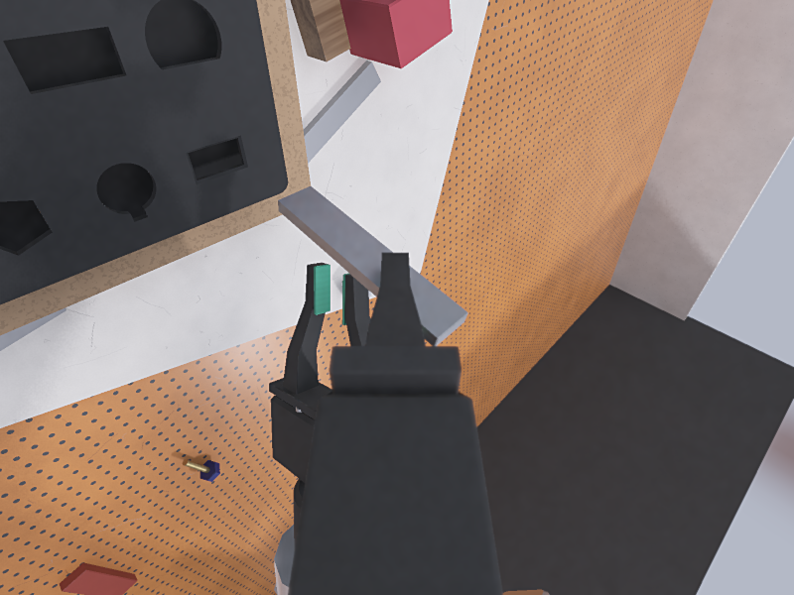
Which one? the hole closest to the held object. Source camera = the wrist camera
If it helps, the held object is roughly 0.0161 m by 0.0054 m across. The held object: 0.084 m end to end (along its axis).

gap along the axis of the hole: 52.4 mm
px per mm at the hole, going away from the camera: 2.1
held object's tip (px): x=294, y=197
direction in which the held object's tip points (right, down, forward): [-0.71, -0.60, 0.37]
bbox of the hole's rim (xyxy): [189, 138, 245, 181]
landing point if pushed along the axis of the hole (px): x=230, y=157

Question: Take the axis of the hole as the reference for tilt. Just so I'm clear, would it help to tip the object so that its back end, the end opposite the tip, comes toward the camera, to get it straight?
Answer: Yes

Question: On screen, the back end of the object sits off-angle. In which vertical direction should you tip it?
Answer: Up
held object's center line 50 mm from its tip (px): x=380, y=270
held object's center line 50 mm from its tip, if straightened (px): x=377, y=250

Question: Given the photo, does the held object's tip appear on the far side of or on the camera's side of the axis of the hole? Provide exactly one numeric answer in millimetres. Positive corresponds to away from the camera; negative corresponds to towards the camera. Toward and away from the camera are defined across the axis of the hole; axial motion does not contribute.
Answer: 4.3

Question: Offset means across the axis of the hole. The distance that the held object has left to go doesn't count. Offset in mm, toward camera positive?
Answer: -4.3 mm
